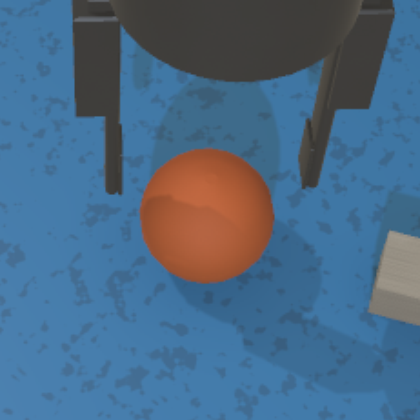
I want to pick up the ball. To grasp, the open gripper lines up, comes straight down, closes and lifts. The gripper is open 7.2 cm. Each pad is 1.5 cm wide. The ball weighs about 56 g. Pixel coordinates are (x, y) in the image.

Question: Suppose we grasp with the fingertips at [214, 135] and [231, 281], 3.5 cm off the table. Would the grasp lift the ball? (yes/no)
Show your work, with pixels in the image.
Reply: Way in: clear.
The fingers overlap it by 2.1 cm from their tips.
Width at the pads: 5.3 cm
Once gripped, the pads press on it about 10° from head-on.
Weight: about 56 g
Center of mass: [206, 215], 0.6 cm horizontally from the middle of where it's gripped
The pads can hold that.
Answer: yes
